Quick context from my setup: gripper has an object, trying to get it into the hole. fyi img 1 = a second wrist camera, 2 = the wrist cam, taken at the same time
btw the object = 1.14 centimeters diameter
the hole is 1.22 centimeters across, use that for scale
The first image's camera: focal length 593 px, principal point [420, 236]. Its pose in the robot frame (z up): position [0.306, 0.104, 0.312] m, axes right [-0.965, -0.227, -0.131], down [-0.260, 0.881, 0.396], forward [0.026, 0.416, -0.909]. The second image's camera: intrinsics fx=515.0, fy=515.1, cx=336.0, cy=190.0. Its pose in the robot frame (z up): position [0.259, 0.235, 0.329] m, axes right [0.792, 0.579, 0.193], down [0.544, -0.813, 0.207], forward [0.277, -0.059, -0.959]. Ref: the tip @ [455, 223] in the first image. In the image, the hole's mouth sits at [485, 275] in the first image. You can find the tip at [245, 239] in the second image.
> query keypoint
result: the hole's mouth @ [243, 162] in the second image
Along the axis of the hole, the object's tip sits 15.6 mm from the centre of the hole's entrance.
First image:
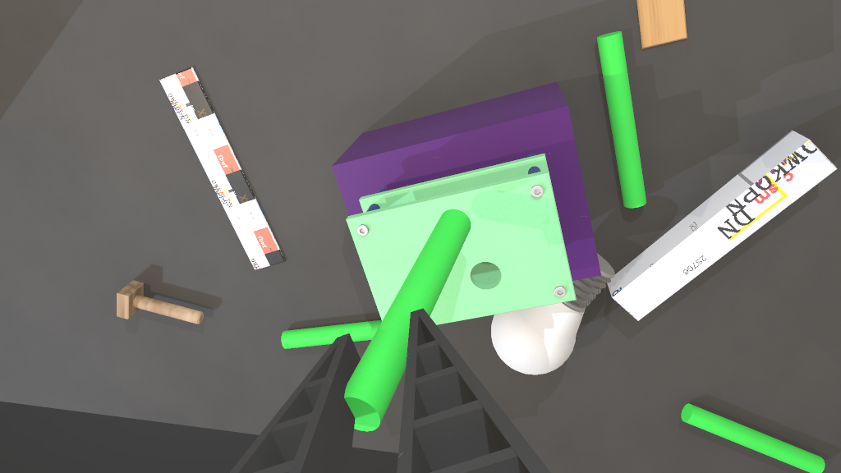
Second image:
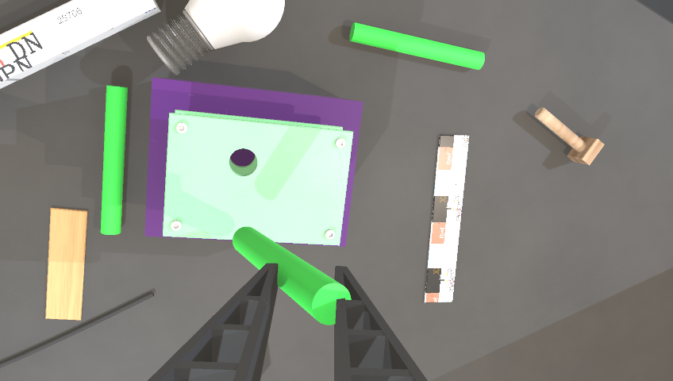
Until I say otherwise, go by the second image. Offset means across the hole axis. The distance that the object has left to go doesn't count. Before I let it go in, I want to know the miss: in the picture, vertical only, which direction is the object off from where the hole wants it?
Down
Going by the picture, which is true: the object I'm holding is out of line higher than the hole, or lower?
lower
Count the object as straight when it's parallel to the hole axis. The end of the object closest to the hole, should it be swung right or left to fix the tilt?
It should be swung right.
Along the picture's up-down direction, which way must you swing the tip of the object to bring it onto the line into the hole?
Upward
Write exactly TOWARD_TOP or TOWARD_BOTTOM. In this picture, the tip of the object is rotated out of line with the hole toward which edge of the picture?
TOWARD_BOTTOM
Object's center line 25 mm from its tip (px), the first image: [434, 263]
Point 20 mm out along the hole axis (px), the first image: [484, 301]
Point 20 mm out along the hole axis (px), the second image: [244, 170]
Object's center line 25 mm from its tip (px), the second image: [263, 252]
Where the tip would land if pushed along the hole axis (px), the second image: [245, 229]
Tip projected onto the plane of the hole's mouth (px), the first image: [458, 207]
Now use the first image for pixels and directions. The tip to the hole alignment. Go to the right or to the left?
Right
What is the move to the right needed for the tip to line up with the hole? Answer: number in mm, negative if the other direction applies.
13.6
